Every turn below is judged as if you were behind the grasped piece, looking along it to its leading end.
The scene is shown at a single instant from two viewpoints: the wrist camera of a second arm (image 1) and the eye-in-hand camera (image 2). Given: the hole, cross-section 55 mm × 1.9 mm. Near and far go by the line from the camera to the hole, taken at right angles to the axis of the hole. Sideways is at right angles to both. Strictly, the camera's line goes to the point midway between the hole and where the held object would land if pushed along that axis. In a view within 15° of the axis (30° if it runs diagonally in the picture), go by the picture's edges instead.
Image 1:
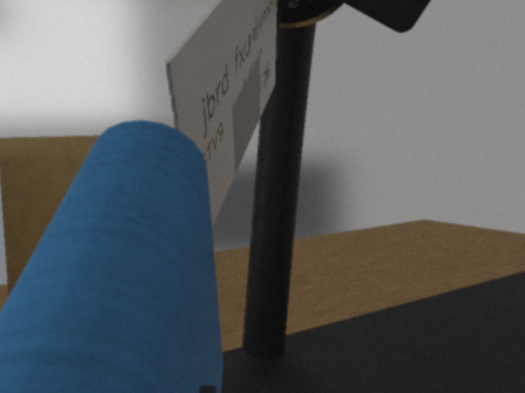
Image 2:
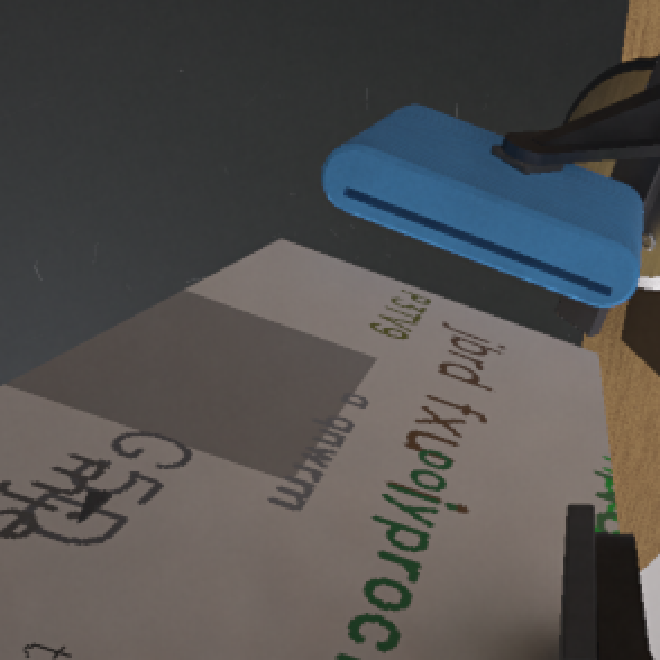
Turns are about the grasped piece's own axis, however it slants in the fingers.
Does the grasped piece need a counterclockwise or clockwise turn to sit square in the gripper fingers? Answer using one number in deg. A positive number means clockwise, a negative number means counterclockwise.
-18
